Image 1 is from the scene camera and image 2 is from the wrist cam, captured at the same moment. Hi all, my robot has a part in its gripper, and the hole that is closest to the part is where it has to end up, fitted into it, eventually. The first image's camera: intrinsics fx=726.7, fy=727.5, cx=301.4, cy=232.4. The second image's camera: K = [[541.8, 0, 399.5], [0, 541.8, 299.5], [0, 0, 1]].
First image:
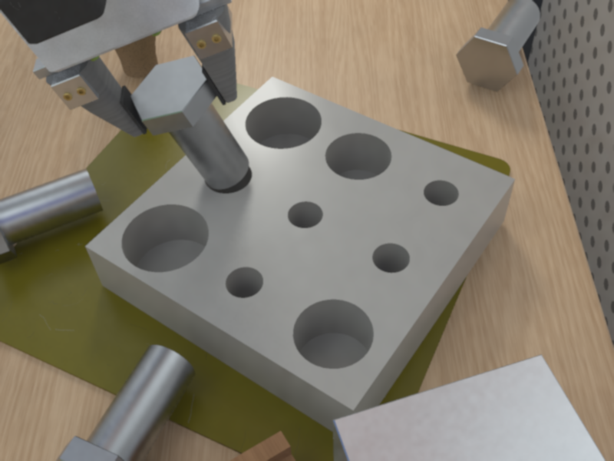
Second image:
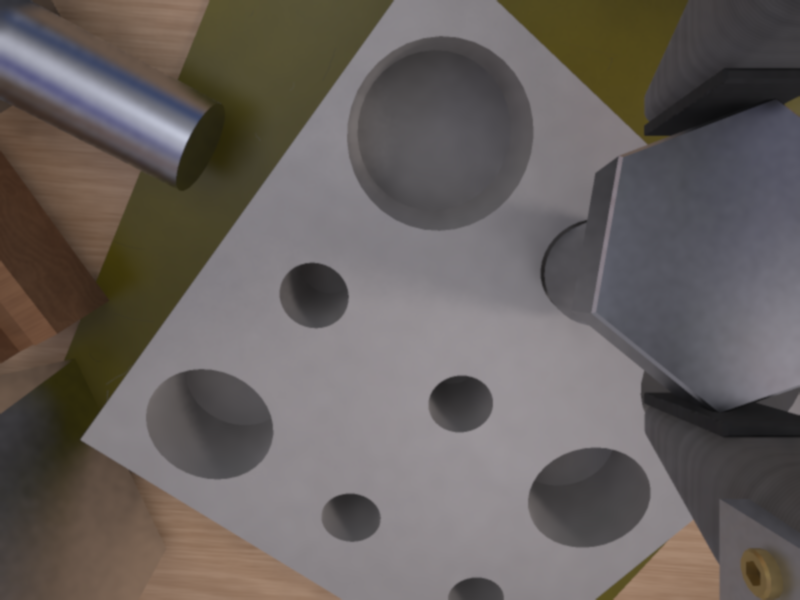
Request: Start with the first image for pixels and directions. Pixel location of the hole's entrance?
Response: (228, 175)
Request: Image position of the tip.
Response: (227, 169)
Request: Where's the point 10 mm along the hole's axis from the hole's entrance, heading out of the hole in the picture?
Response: (226, 164)
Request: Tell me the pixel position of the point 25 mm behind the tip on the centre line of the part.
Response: (208, 143)
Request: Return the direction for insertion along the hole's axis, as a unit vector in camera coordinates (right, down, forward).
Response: [0.04, 0.64, 0.77]
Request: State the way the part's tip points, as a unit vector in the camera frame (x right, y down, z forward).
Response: [0.35, 0.54, 0.76]
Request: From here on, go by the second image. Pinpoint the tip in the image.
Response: (597, 274)
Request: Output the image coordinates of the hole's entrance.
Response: (591, 269)
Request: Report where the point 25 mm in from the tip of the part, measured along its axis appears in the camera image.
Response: (629, 270)
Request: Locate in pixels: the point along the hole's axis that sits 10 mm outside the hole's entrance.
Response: (603, 279)
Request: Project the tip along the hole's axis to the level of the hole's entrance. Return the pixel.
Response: (590, 269)
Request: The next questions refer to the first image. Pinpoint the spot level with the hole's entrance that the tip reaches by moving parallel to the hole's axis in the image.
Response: (228, 176)
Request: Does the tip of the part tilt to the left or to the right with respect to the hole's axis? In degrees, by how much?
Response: 19 degrees right
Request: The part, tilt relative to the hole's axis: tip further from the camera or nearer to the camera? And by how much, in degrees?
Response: 0 degrees
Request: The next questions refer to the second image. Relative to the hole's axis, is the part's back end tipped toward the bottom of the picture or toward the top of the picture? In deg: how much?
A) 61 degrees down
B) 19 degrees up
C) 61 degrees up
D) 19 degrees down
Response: B
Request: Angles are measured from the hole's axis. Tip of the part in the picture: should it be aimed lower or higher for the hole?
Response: higher
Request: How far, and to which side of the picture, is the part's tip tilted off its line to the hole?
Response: 3° to the right
